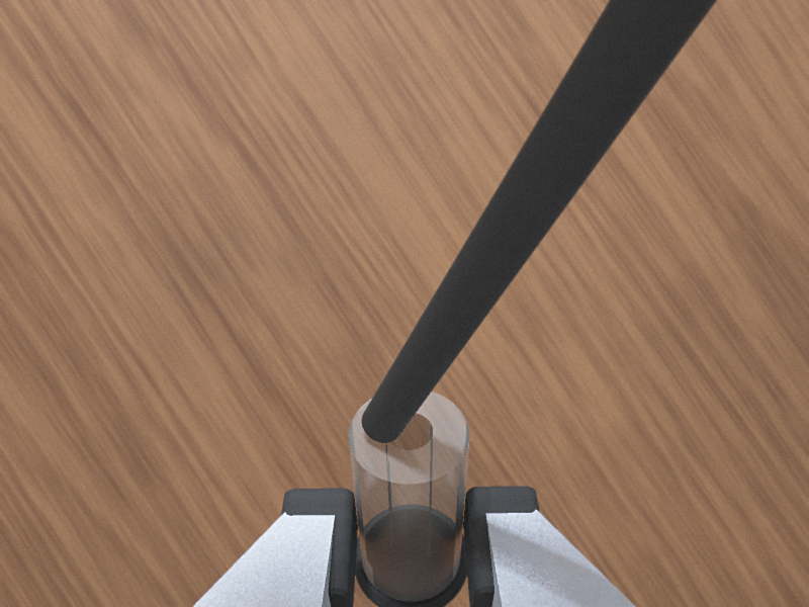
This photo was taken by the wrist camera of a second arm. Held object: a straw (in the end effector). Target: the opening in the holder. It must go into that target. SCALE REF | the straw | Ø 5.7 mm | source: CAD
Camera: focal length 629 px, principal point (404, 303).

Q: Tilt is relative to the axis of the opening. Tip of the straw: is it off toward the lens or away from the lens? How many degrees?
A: Away from the lens, 13°
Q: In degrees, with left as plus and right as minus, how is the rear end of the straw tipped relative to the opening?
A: -19°
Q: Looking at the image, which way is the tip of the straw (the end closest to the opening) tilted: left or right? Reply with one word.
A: left
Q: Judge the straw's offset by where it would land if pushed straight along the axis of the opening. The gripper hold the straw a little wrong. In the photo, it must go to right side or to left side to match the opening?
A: Right side
